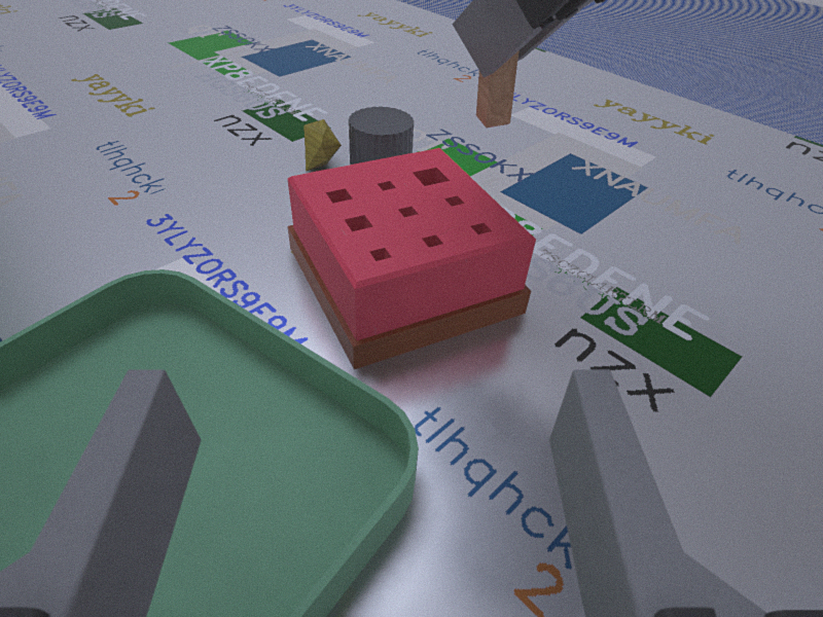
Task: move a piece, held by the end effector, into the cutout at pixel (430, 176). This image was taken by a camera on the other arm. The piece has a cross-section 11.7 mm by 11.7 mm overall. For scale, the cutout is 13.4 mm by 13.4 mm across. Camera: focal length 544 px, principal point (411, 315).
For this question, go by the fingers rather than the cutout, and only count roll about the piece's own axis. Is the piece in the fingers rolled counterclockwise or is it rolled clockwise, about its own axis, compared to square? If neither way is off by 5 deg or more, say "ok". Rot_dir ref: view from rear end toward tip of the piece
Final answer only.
clockwise
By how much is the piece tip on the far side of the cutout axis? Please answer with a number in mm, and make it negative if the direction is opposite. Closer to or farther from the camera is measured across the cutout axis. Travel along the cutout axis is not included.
10.1
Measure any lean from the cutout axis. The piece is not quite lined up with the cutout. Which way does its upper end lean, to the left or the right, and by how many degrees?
To the left, 3°
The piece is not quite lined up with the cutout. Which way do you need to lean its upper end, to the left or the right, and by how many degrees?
To the right, 3°
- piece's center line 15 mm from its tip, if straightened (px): (497, 87)
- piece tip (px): (492, 121)
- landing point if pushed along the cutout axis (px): (485, 171)
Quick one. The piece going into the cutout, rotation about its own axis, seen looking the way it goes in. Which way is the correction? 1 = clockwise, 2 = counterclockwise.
2
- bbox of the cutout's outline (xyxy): [411, 167, 450, 186]
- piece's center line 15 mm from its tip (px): (495, 87)
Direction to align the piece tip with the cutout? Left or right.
left
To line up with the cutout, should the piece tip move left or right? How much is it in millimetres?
left, 25.2 mm
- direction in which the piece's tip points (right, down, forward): [0.02, 0.69, 0.72]
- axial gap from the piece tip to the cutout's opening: 24.9 mm
